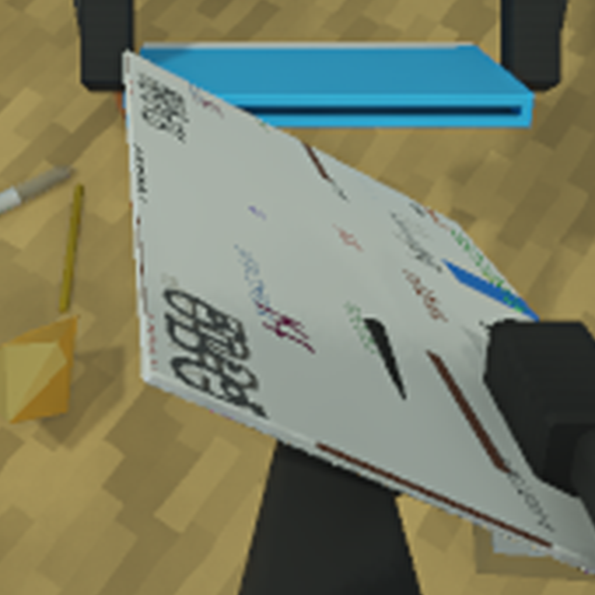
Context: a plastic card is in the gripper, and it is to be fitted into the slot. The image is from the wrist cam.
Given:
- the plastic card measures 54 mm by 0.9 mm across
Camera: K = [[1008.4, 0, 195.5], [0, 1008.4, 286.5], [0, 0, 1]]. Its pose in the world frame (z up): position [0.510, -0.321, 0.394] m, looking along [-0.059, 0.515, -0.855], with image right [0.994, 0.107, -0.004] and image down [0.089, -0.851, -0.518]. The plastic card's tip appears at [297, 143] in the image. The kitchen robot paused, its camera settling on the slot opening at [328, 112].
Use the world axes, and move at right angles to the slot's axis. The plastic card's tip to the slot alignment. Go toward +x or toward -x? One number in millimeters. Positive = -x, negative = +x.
-4.3

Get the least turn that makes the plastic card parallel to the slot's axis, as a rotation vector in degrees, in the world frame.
[0, -3, -5]

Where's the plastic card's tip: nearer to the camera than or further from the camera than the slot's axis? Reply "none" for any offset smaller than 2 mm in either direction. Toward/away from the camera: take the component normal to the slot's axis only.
none

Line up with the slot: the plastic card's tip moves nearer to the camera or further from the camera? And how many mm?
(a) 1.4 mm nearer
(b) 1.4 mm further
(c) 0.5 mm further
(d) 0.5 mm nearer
a

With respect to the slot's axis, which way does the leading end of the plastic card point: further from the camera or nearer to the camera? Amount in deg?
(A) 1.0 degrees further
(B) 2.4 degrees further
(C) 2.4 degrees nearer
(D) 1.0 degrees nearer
C

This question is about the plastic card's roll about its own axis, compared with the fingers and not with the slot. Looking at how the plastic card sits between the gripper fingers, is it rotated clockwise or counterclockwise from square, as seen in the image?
Clockwise

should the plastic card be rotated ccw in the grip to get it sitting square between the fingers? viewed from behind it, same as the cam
yes

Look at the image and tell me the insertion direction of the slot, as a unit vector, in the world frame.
[-0.07, 0.82, -0.57]
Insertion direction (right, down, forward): [0.02, -0.41, 0.91]
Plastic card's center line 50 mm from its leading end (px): [387, 296]

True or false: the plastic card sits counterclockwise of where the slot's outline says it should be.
False.

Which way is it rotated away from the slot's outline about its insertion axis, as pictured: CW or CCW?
CW
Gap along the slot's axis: 4.8 mm

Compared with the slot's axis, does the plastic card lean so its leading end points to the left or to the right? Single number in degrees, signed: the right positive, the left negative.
-5.2

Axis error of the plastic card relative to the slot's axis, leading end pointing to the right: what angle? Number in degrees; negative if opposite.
-5.2
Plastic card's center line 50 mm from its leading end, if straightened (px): [335, 292]
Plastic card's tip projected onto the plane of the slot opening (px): [295, 133]
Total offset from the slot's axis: 5.5 mm
